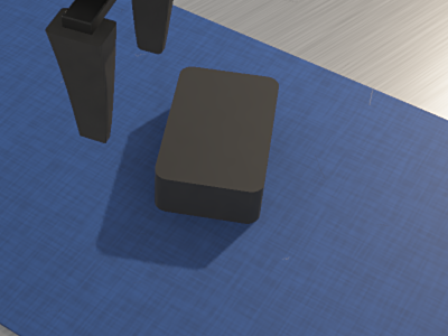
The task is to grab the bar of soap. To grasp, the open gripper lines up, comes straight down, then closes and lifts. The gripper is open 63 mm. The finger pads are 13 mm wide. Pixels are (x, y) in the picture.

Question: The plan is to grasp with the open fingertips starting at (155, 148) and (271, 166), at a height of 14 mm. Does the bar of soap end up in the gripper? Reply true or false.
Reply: true
